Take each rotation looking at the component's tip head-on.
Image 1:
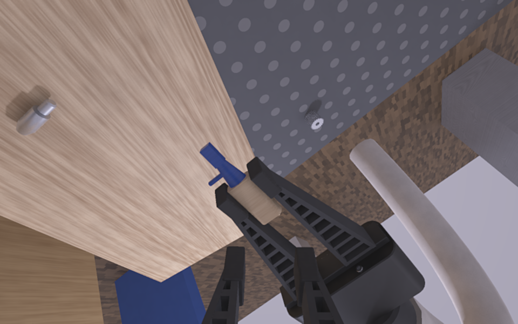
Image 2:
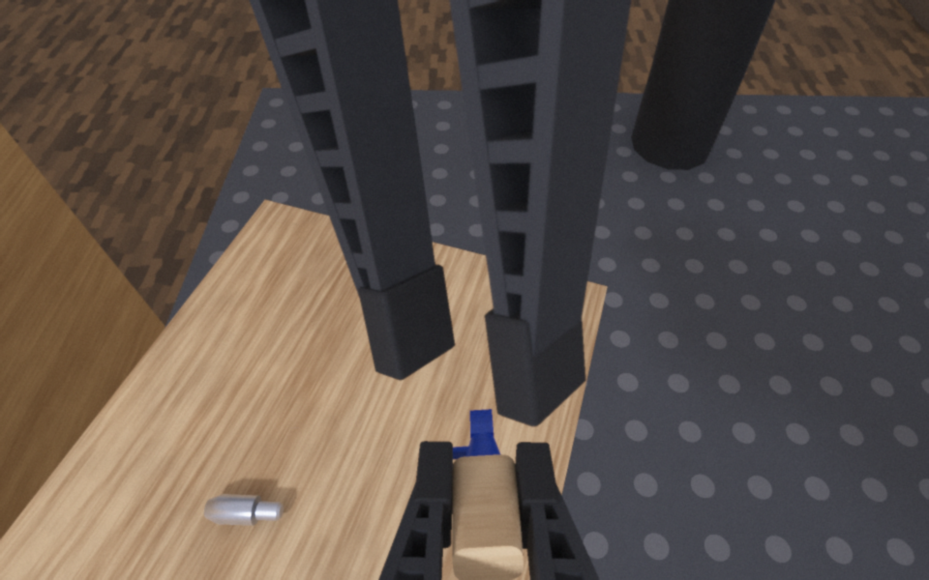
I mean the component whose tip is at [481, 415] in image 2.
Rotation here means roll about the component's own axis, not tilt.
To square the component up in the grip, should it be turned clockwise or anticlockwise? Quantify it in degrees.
anticlockwise, 4.9°
